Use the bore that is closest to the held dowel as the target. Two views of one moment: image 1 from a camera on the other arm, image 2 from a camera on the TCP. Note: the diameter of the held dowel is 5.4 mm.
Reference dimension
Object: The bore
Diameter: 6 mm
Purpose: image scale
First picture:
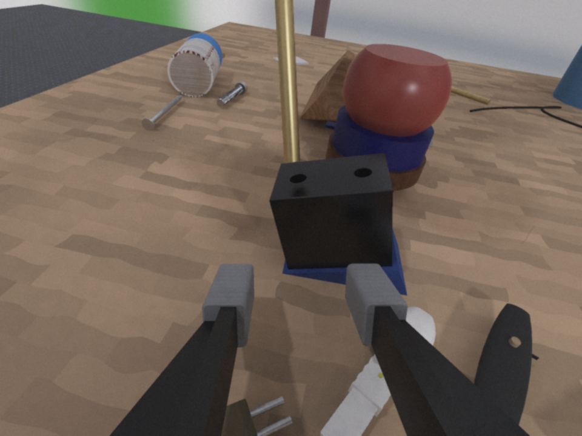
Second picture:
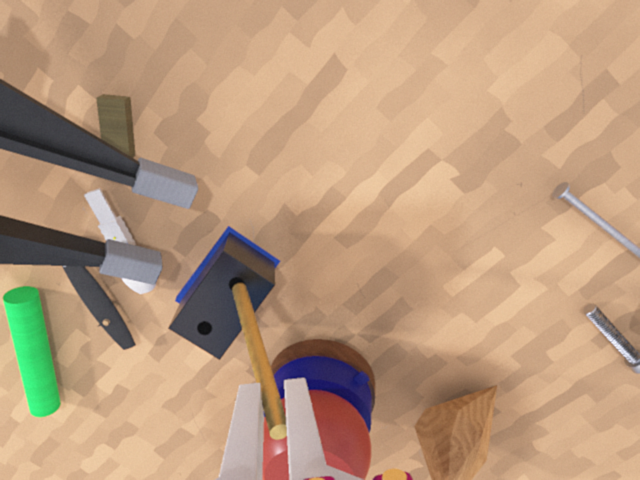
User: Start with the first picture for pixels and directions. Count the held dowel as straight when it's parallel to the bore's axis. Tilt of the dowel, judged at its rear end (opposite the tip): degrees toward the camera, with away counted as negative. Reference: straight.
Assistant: -16°

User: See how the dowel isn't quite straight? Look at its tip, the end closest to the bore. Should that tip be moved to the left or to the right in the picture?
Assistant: Right

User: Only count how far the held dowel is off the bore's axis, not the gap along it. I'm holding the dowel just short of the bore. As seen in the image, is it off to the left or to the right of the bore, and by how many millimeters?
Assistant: To the left, 0.8 mm

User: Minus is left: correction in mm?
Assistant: 0.8 mm

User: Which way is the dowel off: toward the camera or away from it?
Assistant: Away from the camera, 1.3 mm.

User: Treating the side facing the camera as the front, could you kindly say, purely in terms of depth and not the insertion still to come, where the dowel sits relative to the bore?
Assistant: Behind it
